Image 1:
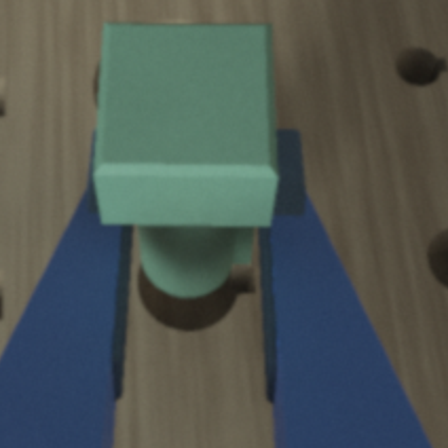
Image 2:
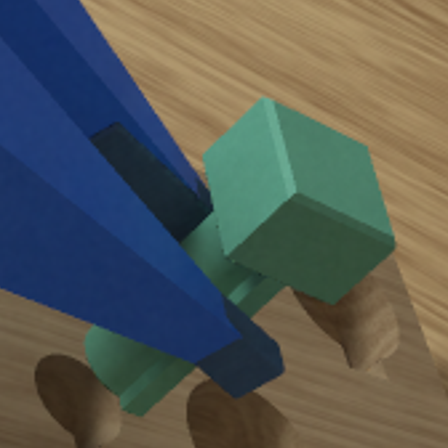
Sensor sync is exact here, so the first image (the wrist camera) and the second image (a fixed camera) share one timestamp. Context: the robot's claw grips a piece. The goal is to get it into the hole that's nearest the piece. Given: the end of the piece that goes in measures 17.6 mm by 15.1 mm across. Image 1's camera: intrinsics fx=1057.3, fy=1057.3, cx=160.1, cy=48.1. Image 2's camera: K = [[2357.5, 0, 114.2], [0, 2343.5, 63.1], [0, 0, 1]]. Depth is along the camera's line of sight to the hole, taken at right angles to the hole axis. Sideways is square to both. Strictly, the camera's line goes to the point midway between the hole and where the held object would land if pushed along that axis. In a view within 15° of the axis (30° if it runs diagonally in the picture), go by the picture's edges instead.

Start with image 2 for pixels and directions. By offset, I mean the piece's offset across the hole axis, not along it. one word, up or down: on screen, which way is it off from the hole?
down

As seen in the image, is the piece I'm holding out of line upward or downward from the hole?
downward

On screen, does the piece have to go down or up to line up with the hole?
Up

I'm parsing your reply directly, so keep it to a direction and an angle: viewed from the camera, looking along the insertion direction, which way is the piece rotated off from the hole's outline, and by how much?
clockwise 5°

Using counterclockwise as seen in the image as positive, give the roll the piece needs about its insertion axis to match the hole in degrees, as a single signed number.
5

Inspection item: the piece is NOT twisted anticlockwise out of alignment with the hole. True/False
True

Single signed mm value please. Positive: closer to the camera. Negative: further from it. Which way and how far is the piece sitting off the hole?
-0.9

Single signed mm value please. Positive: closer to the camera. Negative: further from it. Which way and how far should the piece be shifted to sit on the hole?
0.9

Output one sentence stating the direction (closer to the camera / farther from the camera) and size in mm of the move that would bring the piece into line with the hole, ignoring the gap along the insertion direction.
Move it 0.9 mm closer to the camera.
